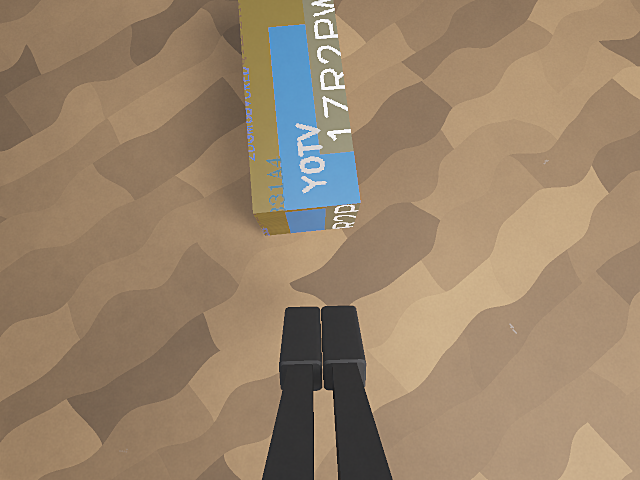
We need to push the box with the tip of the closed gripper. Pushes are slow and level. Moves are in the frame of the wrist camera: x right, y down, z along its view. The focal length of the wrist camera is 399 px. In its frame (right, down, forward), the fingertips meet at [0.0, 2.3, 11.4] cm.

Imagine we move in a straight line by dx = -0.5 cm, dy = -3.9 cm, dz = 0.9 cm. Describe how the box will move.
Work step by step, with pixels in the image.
The push goes from [320, 318] to [306, 187].
In the image, it goes mostly up.
The center of mass is at [297, 116]. Projected to the push's height, it's at [296, 104].
The push's line passes through the center of mass.
Pushing up, through the center of mass, slides it with almost no turn.
Answer: It slides along with almost no turn.
